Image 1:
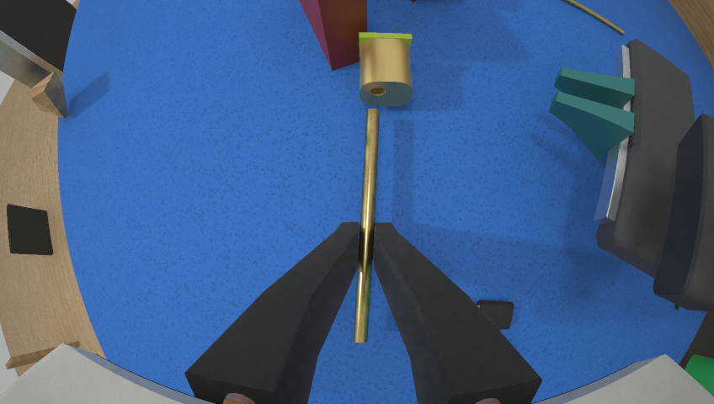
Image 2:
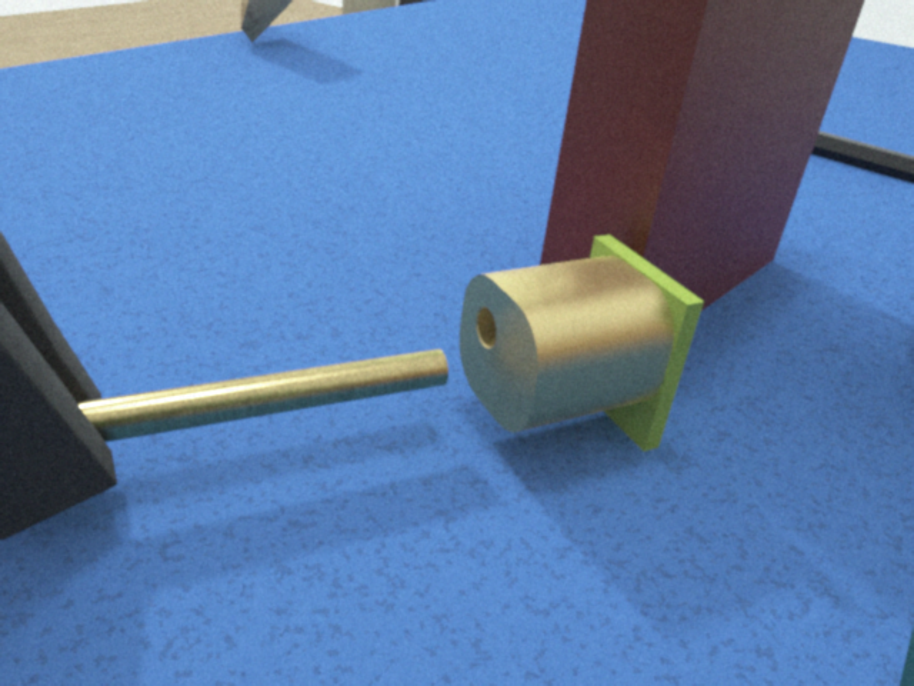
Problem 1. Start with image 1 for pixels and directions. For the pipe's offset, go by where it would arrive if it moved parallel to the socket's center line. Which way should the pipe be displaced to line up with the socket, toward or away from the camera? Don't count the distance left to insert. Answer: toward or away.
toward

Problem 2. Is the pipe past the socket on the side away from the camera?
Yes

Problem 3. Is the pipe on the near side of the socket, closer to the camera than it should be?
No

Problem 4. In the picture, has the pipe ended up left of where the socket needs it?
Yes

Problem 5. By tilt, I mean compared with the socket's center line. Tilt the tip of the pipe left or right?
Left

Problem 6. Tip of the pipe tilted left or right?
Right
